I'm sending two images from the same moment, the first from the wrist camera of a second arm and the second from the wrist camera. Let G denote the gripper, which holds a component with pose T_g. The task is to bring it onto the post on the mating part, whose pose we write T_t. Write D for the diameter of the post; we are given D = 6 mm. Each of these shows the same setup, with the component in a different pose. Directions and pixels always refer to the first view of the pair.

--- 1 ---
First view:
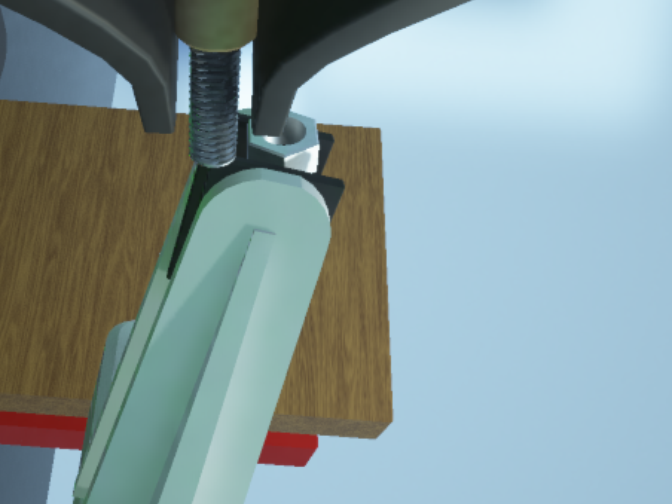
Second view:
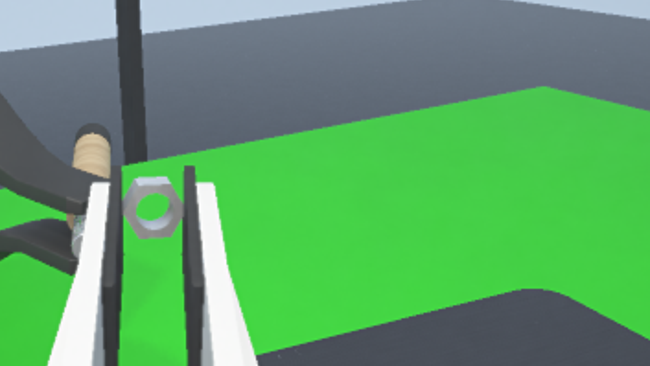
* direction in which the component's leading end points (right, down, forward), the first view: [-0.01, -0.72, -0.70]

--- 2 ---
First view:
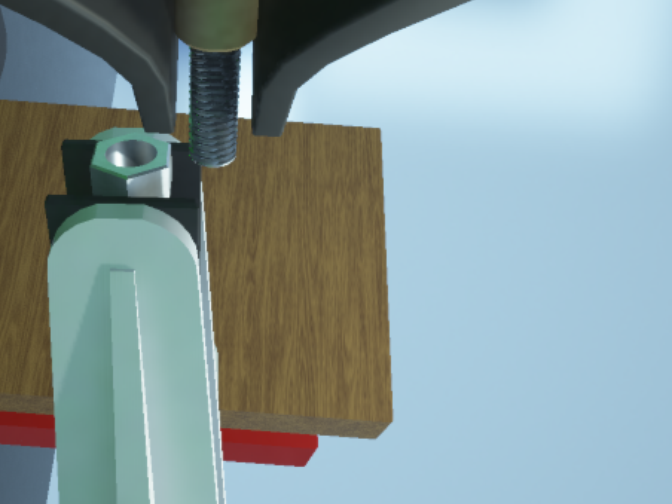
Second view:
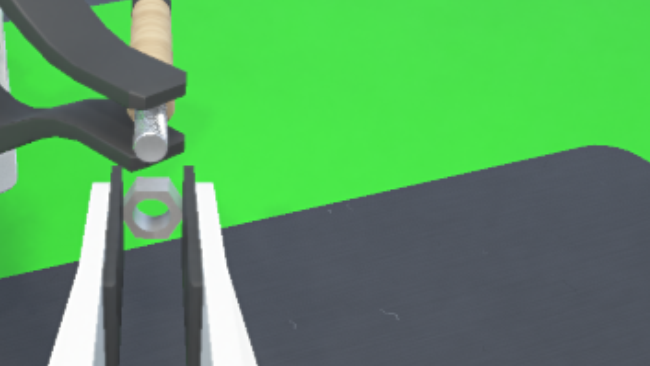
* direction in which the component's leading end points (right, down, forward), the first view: [0.01, -0.81, -0.58]

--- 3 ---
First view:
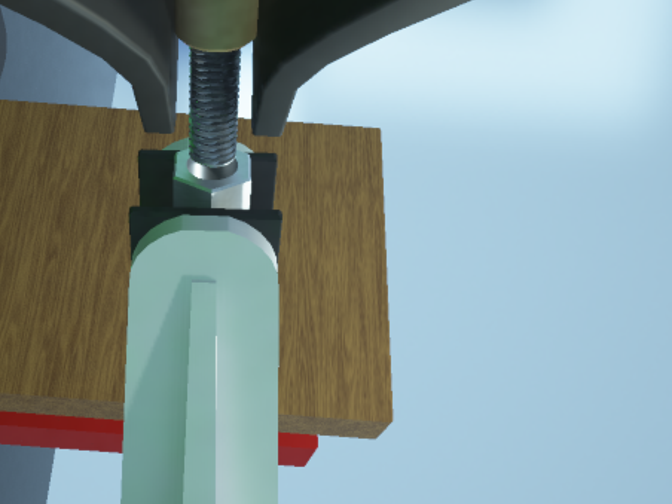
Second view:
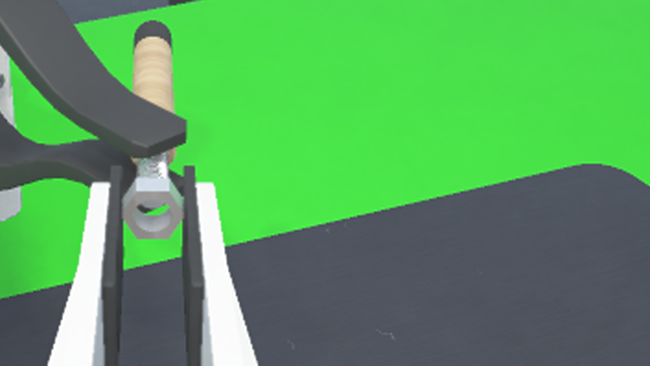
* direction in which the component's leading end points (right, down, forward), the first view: [0.03, -0.78, -0.63]

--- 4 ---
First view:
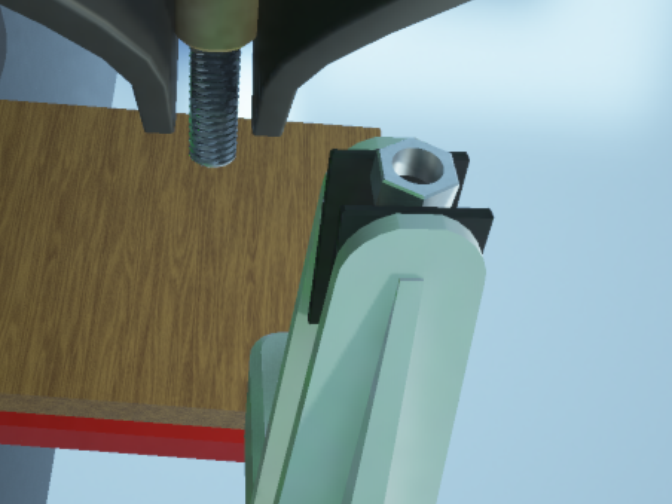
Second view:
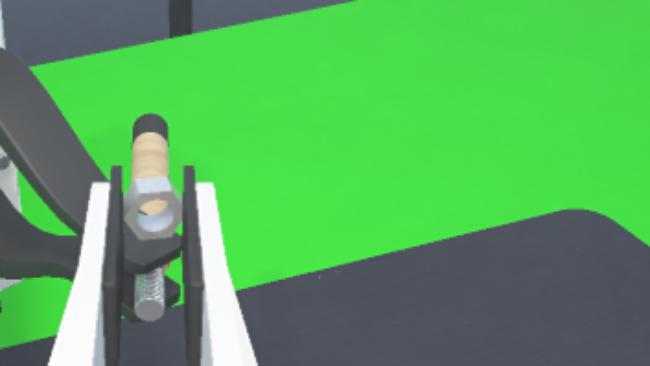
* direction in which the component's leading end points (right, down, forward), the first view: [0.04, -0.66, -0.75]
